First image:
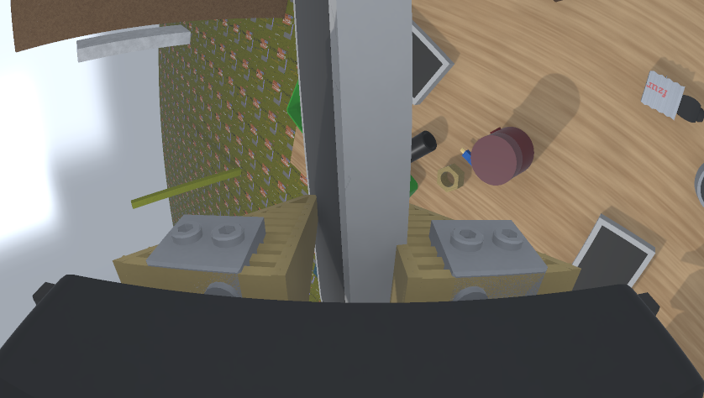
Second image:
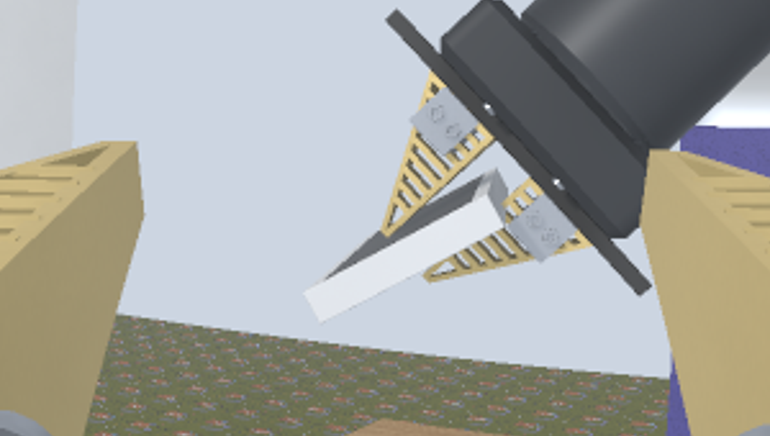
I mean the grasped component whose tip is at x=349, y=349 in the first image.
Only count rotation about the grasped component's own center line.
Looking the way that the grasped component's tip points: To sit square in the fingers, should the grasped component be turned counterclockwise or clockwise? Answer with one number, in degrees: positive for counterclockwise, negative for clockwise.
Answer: -14.2
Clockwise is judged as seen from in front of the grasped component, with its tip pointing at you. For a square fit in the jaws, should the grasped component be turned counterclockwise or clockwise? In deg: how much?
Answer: 14.2° counterclockwise
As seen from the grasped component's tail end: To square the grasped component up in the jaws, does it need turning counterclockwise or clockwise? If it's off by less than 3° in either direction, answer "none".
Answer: clockwise
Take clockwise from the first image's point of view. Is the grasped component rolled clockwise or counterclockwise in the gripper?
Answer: counterclockwise
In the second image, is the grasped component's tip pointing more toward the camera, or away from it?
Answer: toward
